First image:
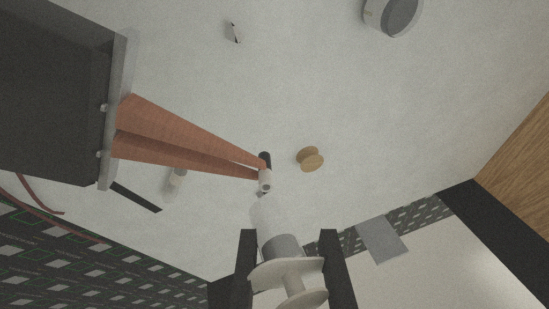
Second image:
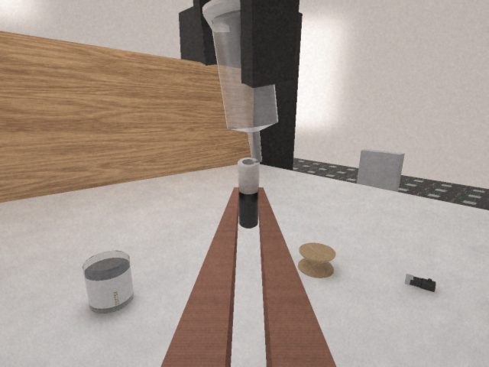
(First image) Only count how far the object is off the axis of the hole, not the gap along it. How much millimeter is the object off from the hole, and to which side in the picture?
5 mm to the left

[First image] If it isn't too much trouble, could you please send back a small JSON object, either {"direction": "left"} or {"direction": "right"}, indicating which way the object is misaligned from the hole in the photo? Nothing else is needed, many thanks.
{"direction": "left"}

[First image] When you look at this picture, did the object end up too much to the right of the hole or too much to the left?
left

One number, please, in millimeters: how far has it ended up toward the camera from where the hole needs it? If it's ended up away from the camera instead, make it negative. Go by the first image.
-2 mm

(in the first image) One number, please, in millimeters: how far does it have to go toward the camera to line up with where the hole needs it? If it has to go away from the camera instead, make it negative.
+2 mm

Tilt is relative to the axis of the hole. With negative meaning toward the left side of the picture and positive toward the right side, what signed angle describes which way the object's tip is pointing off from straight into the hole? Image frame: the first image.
-14°

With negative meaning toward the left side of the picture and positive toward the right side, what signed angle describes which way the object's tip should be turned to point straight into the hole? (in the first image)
+14°

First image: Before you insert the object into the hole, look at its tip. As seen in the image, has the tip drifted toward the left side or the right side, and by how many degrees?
The left side, 14 degrees
